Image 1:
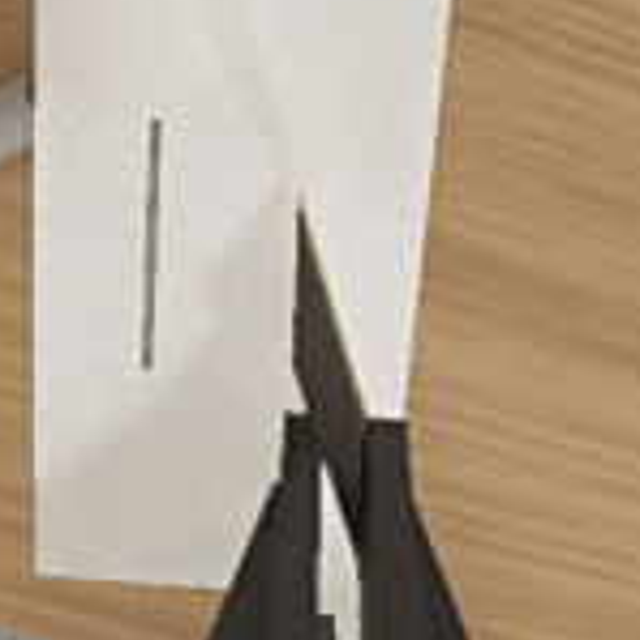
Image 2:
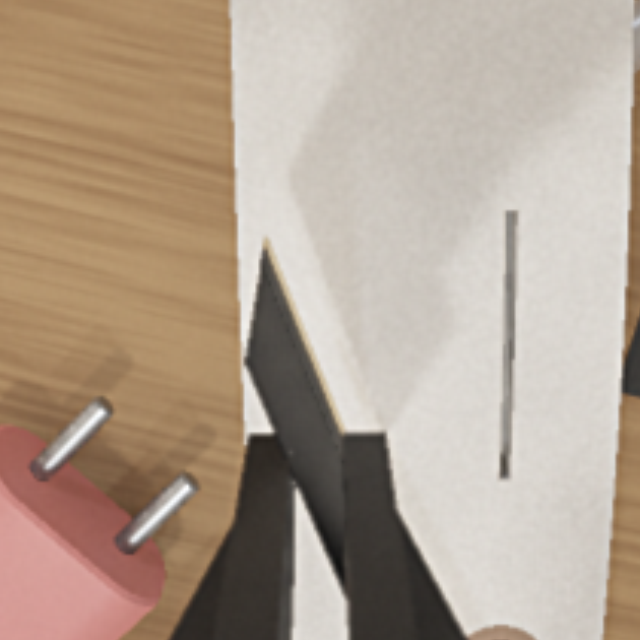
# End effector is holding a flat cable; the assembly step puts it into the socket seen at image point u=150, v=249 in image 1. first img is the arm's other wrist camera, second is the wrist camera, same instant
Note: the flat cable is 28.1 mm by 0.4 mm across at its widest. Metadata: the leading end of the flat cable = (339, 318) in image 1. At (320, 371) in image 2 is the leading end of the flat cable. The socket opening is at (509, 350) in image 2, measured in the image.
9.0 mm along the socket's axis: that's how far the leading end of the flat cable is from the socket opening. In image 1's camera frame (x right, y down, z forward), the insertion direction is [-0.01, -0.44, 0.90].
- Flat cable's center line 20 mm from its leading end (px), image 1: (339, 426)
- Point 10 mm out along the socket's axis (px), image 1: (141, 299)
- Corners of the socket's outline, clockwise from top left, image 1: (149, 120), (161, 121), (151, 370), (141, 369)
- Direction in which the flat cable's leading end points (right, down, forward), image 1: [-0.01, -0.41, 0.91]
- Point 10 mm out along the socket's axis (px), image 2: (523, 383)
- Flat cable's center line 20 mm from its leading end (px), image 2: (319, 461)
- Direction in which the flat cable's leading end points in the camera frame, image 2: [0.01, -0.32, 0.95]
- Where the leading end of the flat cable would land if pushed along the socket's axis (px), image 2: (320, 342)
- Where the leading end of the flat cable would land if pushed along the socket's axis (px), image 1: (339, 273)
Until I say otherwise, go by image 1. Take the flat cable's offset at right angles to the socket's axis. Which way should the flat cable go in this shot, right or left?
It should go left.
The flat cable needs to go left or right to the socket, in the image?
Left
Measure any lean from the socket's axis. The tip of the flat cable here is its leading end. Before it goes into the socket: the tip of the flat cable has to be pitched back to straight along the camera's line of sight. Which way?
Toward the lens
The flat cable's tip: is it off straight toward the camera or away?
Away, by 2°.
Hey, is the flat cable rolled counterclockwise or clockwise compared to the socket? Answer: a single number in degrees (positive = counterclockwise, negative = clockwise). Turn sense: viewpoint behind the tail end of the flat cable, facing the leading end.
+20
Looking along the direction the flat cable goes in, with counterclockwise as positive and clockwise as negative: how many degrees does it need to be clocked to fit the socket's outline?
-20°
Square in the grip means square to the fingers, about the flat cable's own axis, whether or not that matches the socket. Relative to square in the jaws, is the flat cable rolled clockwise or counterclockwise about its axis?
Counterclockwise
